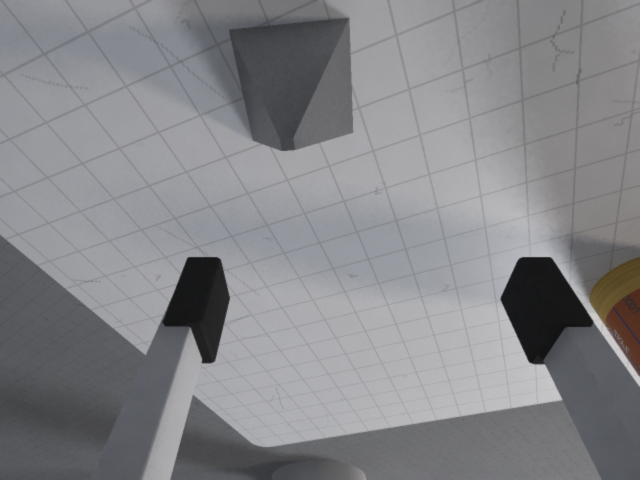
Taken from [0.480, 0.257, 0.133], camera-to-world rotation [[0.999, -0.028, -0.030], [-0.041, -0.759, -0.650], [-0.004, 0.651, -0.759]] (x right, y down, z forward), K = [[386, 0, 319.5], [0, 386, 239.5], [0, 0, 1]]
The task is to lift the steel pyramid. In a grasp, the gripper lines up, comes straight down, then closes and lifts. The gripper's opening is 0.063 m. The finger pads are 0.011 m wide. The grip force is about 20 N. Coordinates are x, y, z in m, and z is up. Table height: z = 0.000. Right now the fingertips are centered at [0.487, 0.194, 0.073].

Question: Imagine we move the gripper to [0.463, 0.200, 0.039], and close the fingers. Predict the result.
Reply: The fingers miss it, and close on air.

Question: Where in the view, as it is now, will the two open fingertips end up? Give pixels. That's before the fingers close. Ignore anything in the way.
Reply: [156, 179] and [381, 179]

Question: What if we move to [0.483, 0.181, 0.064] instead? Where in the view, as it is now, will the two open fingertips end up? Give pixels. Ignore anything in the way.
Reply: [226, 289] and [467, 290]
